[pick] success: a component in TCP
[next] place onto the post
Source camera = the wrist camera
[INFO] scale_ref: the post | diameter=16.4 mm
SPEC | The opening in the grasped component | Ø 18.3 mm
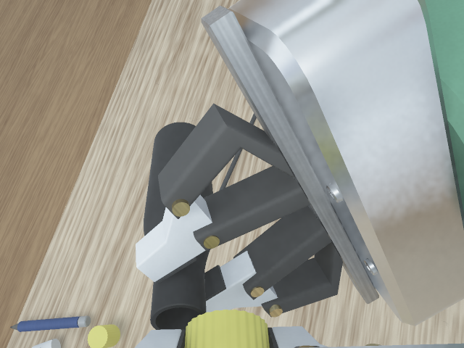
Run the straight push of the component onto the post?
No. Swing the component's back end 4.5° to the right and 4.8° toward the viewer, pivoting on its leading end. Move the component 13.7 mm to the left and 1.3 mm away from the viewer. Then push it straight on.
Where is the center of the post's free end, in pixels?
x=178, y=320
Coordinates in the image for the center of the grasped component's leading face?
x=226, y=329
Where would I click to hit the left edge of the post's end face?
x=150, y=323
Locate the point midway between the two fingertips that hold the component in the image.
x=227, y=346
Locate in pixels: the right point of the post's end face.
x=206, y=318
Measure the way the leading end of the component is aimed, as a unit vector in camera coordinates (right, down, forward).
[-0.03, -0.66, 0.75]
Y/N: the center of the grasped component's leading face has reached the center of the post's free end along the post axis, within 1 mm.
no
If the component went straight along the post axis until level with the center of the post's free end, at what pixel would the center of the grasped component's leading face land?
x=225, y=314
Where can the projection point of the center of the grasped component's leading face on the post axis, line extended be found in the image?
x=178, y=336
